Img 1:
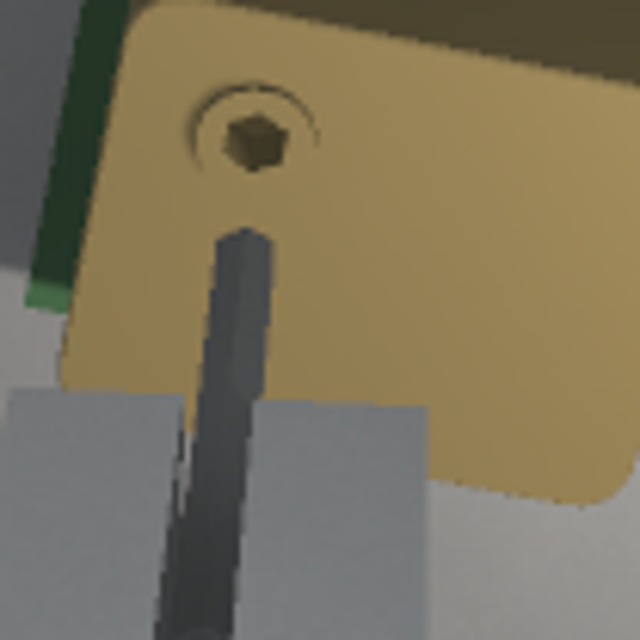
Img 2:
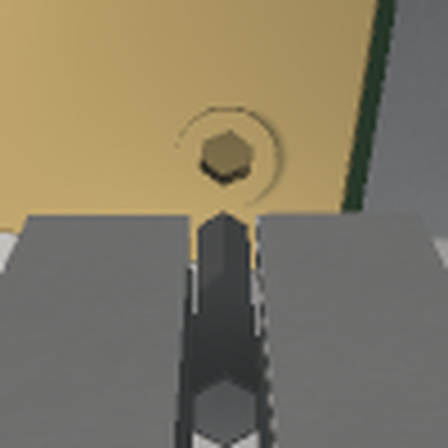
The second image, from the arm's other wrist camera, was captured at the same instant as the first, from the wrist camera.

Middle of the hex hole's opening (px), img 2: (226, 158)
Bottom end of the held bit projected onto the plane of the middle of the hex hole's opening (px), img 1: (260, 112)
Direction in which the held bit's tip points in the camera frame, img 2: [0.00, -0.10, 0.99]
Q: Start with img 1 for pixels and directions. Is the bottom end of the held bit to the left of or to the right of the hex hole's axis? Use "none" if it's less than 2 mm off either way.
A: none
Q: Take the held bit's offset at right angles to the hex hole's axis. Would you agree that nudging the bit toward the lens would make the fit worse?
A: Yes
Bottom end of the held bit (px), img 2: (223, 238)
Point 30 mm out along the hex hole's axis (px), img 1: (230, 374)
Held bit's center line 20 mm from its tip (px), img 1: (227, 426)
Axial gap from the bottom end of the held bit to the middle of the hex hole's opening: 19 mm
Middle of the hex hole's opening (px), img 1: (255, 143)
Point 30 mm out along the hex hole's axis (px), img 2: (227, 237)
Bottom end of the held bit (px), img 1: (245, 252)
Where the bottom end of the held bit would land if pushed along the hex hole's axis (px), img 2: (223, 187)
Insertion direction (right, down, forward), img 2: [0.00, -0.10, 0.99]
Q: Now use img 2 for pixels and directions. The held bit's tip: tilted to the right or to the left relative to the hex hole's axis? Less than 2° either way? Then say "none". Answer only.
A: none
